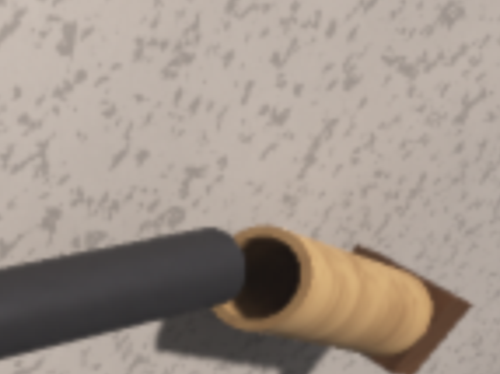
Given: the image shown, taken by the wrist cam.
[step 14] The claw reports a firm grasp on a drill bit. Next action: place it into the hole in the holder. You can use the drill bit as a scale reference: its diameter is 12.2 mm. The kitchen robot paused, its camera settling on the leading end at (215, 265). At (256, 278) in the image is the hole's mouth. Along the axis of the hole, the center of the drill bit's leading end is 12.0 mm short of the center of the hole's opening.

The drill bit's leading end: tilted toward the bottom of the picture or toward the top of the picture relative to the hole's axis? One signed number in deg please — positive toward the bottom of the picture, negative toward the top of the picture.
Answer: -19
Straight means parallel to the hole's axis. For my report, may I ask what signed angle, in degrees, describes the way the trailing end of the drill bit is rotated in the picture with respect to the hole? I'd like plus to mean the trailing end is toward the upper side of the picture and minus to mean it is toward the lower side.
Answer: -19°
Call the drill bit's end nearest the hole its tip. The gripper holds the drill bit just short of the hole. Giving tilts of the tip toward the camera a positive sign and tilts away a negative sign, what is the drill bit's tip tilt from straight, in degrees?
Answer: +7°
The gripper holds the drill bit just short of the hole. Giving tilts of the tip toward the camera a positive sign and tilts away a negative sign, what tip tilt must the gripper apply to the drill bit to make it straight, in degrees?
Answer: -7°
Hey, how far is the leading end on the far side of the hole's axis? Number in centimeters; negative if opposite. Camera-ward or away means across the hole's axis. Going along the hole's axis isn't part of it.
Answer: 0.06
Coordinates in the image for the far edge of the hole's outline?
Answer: (217, 267)
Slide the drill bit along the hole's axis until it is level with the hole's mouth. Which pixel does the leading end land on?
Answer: (253, 276)
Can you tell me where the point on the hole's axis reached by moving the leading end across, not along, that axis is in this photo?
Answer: (218, 267)
